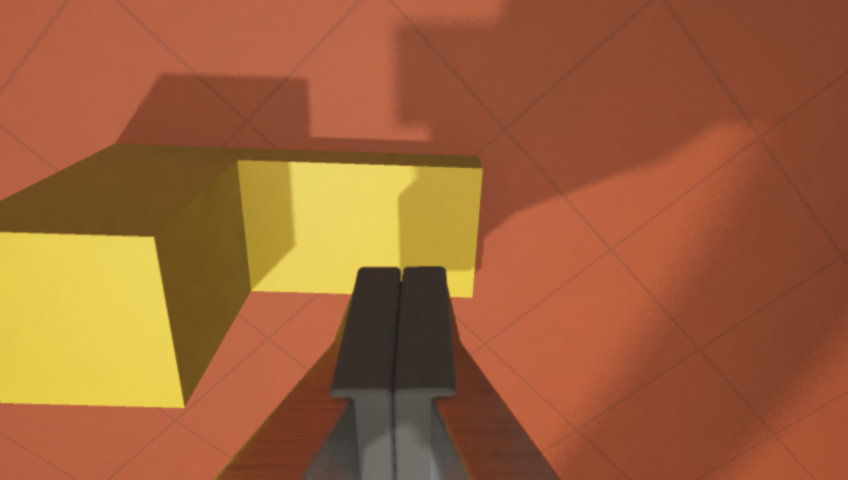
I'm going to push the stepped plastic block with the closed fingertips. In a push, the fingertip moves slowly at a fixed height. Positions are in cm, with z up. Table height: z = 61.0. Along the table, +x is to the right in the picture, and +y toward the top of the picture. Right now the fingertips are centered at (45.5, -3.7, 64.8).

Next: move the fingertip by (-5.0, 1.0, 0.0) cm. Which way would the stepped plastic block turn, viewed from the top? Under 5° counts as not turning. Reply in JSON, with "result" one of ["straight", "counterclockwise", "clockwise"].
{"result": "straight"}

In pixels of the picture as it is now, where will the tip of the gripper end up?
(174, 270)

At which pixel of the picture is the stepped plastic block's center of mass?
(206, 247)

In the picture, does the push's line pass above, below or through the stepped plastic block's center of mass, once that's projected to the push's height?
Through it

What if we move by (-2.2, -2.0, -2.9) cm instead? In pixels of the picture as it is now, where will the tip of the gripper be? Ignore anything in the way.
(333, 315)

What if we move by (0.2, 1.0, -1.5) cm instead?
(413, 243)

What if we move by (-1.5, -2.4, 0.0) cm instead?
(345, 393)
